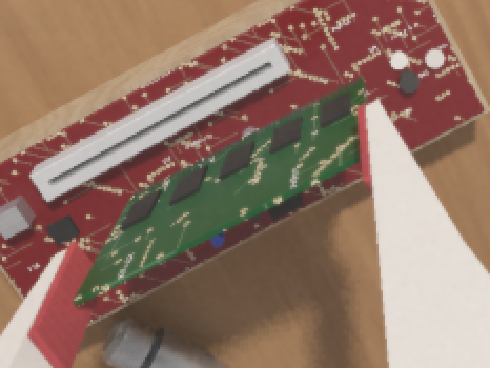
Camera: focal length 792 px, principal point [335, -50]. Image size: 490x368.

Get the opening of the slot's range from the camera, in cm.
23.6 cm
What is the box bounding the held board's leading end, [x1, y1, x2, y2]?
[137, 78, 360, 197]
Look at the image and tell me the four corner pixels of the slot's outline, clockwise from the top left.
[50, 179], [266, 62], [270, 69], [54, 185]
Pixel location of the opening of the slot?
[160, 124]
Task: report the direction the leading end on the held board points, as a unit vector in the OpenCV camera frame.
[0.00, -0.15, 0.99]
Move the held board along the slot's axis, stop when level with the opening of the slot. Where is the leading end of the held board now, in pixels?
[248, 120]
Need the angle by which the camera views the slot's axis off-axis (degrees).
24
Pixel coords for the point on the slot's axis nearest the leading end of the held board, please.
[154, 142]
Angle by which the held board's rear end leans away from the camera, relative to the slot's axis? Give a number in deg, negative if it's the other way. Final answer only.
-2
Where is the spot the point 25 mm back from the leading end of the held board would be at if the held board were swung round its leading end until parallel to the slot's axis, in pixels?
[245, 182]
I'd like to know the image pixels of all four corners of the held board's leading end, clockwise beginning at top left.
[137, 192], [357, 78], [360, 83], [140, 197]
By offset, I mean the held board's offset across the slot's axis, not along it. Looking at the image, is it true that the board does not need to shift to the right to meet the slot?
Yes
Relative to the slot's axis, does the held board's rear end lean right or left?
Left
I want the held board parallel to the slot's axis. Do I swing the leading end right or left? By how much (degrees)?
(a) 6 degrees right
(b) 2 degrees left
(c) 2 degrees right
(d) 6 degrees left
d
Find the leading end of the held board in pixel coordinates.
[247, 138]
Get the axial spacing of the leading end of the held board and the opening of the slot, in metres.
0.0123
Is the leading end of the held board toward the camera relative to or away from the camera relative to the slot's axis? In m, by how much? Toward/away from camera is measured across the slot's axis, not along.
0.0050 m toward
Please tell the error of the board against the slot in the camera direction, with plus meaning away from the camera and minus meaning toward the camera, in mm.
-5.0 mm
